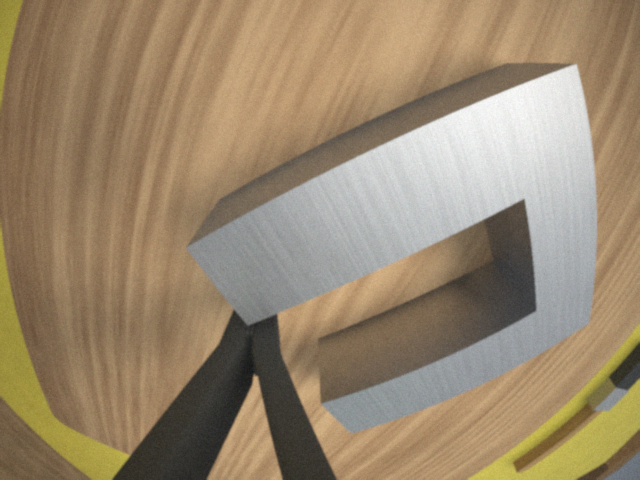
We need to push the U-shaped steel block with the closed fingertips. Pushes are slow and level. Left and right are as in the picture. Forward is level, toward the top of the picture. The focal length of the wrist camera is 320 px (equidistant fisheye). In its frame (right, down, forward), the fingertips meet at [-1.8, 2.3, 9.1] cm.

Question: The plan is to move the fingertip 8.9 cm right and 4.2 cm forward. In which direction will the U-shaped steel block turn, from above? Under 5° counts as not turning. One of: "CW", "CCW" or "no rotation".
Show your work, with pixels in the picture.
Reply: The push goes from [260, 318] to [563, 186].
In the picture, it goes mostly right.
The center of mass is at [455, 261]. Projected to the push's height, it's at [457, 265].
The push's line passes above the center of mass.
Pushing right, above the center of mass, turns it clockwise.
Answer: CW
